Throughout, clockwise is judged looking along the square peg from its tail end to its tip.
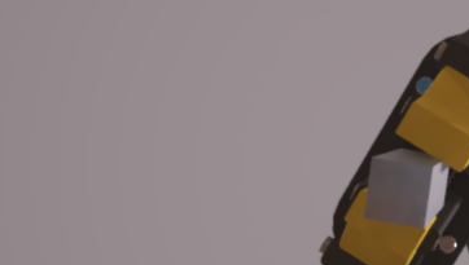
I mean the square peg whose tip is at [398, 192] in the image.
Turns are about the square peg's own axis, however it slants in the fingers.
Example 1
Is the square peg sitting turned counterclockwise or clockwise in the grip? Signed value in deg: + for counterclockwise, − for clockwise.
-23
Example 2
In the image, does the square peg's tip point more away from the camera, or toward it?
toward
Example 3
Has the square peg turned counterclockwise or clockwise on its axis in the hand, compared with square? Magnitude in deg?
23° clockwise
